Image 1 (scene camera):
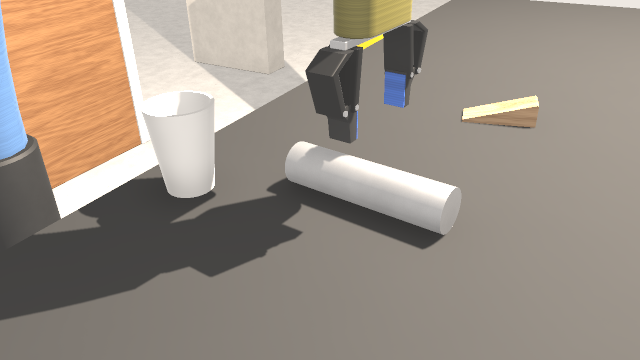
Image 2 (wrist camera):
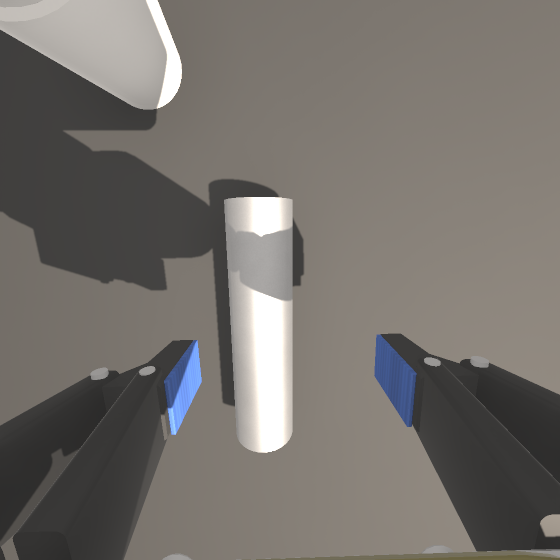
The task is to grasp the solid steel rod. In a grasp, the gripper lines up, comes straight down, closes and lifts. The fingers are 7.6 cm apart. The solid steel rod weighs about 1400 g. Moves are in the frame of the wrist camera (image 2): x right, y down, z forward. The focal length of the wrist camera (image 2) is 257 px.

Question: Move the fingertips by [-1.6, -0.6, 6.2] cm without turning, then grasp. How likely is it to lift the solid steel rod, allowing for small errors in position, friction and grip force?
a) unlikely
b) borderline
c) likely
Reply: b

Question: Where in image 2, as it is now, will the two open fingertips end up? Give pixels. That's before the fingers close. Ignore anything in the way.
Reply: [204, 322] and [316, 319]

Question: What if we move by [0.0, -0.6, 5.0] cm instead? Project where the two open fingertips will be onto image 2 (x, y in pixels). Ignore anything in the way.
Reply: [224, 326] and [345, 322]

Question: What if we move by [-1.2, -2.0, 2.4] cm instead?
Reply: [191, 308] and [334, 304]

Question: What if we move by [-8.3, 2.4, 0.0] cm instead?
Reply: [7, 415] and [183, 409]

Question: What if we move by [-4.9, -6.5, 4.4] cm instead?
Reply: [142, 231] and [267, 227]

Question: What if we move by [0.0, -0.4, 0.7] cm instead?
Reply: [204, 346] and [369, 341]

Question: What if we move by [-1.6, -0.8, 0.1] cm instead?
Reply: [164, 340] and [338, 335]

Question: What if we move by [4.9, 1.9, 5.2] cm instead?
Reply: [302, 364] and [421, 360]
